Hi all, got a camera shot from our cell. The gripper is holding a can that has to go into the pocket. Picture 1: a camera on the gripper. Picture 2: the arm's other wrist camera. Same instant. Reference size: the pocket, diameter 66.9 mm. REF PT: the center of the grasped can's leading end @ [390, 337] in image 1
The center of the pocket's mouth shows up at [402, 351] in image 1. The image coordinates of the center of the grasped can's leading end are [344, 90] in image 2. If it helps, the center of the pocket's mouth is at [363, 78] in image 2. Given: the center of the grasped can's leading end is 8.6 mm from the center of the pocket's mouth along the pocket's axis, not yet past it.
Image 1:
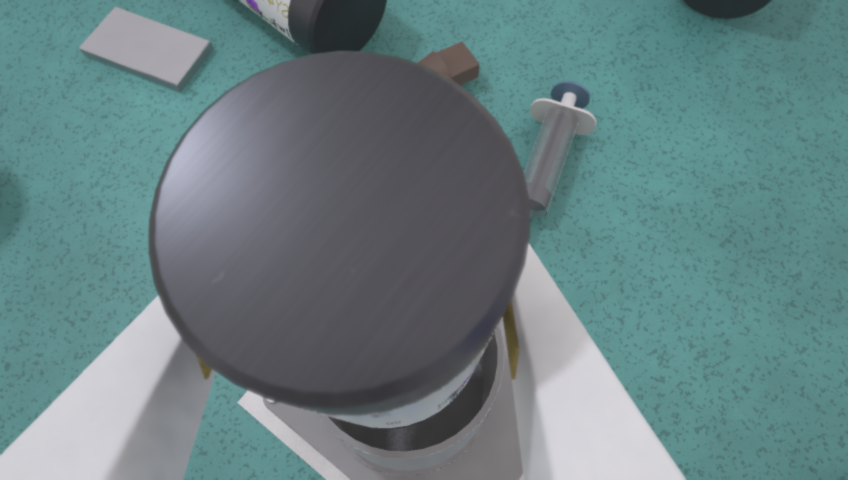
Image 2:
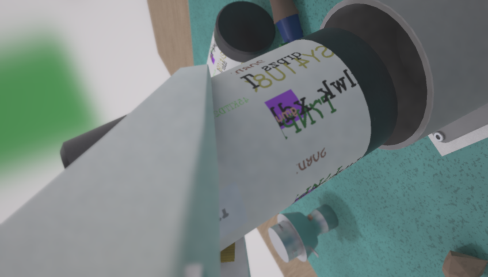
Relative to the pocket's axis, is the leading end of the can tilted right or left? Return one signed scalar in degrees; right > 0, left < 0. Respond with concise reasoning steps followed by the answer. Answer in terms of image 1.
Leading end at [390, 337]
50 mm back along its center line: [377, 303]
If it were straight, that would be at [380, 286]
The difference has a component of 2.5 px left
At about 3.81 px/mm, that's 2.5 / 3.81 = 0.7 mm
Its back end leans asin(0.7 / 50) = 1° that way, so its leading end points right
Answer: 1

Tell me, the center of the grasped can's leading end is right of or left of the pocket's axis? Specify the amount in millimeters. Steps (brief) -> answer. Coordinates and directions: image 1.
Leading end at [390, 337], pocket at [402, 351]
Gap along the axis ≈ 8.6 mm
Pushed straight in, it lands at [391, 343]
Its miss has a component of 10.9 px left
Scale that way ≈ 2.83 px/mm
Offset = 10.9 / 2.83 = 3.9 mm
Answer: 3.9 mm left

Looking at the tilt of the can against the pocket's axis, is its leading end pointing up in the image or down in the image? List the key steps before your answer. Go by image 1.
Leading end at [390, 337]
50 mm back along its center line: [377, 303]
If it were straight, that would be at [380, 286]
The difference has a component of 16.9 px down in the image
At about 3.62 px/mm, that's 16.9 / 3.62 = 4.7 mm
Its back end leans asin(4.7 / 50) = 5° that way, so its leading end points up in the image
Answer: up

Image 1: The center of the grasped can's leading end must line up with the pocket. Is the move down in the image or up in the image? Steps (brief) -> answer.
Leading end at [390, 337], pocket at [402, 351]
Gap along the axis ≈ 8.6 mm
Pushed straight in, it lands at [391, 343]
Its miss has a component of 7.5 px up in the image
Scale that way ≈ 2.79 px/mm
Offset = 7.5 / 2.79 = 2.7 mm
Answer: down
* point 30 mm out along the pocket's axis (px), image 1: [399, 327]
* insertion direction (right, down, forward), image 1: [0.00, 0.42, 0.91]
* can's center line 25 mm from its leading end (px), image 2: [303, 112]
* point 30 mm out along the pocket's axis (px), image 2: [310, 101]
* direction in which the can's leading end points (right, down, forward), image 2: [0.82, -0.44, 0.36]
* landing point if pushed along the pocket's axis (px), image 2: [358, 84]

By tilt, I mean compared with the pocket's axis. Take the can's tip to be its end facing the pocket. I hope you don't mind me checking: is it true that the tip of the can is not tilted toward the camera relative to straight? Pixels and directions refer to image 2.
Yes

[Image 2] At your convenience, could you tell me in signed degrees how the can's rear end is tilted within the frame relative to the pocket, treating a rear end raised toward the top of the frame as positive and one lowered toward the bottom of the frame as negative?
-4°

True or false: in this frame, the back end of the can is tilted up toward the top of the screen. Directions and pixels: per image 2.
False
